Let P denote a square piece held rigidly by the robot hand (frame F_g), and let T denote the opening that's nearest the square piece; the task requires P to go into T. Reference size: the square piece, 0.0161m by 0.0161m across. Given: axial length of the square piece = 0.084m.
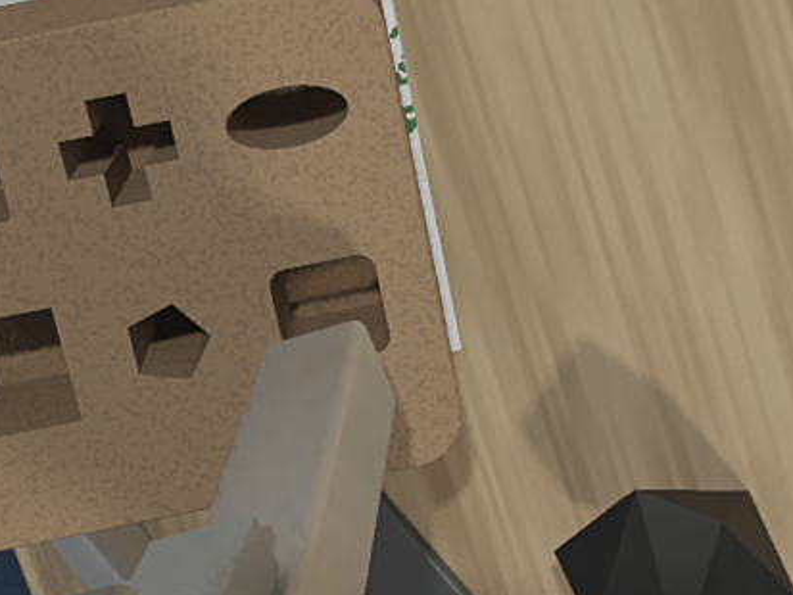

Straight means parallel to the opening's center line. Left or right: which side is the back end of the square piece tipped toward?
Left
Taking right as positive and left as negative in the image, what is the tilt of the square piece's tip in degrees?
7°
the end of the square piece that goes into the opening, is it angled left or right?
right
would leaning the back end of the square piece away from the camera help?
no
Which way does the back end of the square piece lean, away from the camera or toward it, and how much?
Away from the camera, 5 degrees.
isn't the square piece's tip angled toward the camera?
yes
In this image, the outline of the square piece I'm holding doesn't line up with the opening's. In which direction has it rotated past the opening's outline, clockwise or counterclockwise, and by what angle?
Counterclockwise, 9°.
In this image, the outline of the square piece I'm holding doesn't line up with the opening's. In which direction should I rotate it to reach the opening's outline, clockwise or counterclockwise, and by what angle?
Clockwise, 9°.
